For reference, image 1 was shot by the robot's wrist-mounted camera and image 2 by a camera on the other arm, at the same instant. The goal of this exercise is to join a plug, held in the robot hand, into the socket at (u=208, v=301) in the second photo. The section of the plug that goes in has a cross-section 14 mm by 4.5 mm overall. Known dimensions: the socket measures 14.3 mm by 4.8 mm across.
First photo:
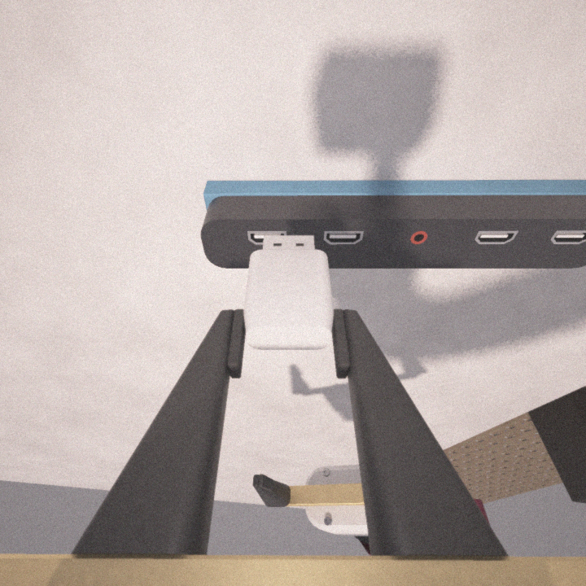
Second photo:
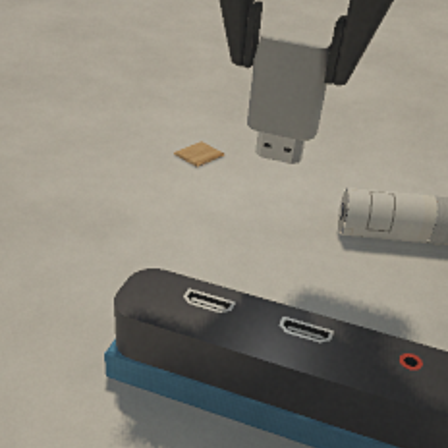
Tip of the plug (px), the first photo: (288, 241)
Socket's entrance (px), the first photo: (267, 237)
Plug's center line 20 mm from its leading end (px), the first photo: (288, 292)
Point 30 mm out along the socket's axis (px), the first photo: (263, 288)
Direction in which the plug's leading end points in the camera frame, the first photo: [0.00, -0.74, 0.67]
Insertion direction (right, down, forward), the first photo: [0.00, -0.74, 0.67]
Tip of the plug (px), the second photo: (277, 157)
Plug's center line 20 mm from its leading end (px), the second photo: (287, 91)
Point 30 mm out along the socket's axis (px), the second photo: (215, 221)
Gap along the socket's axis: 38.9 mm
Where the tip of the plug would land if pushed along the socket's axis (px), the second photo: (261, 261)
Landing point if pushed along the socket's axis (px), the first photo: (288, 175)
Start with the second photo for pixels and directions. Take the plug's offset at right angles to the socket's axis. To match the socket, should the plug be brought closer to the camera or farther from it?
Closer
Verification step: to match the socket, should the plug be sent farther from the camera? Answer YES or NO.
NO
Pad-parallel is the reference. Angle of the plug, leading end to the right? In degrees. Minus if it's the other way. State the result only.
0.0
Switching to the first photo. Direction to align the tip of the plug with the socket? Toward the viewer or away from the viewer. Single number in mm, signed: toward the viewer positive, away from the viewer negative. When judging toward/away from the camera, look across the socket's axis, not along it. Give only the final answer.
-28.8
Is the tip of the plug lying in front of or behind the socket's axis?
In front
